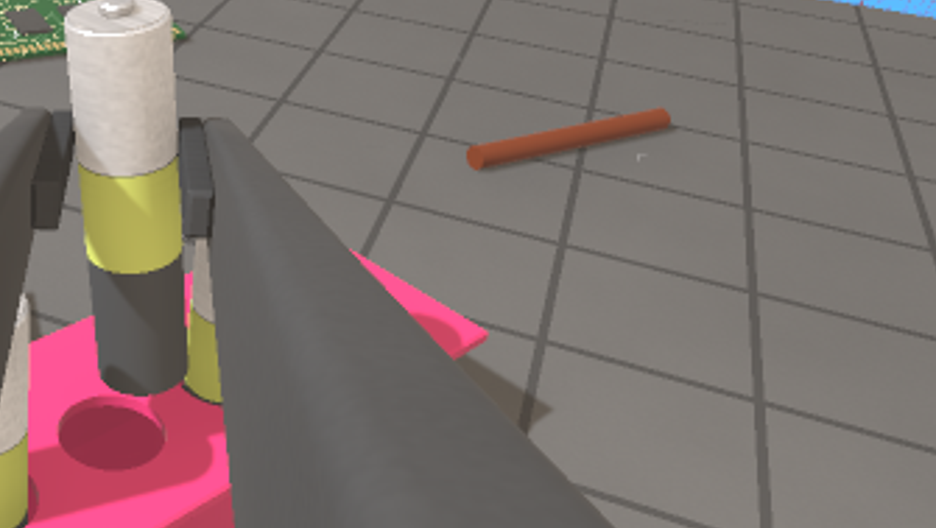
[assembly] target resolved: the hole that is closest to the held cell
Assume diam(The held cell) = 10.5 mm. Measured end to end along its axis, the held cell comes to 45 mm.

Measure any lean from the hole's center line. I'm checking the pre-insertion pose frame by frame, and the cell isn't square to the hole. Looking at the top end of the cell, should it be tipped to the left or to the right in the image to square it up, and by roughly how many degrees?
To the right, about 7°
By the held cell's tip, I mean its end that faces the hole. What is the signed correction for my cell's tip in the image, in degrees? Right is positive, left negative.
-7°
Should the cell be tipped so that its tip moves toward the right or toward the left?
Its tip should move toward the left.
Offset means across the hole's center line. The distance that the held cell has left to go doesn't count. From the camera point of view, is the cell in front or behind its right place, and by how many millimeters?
Behind, 2 mm
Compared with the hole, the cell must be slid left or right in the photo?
Left
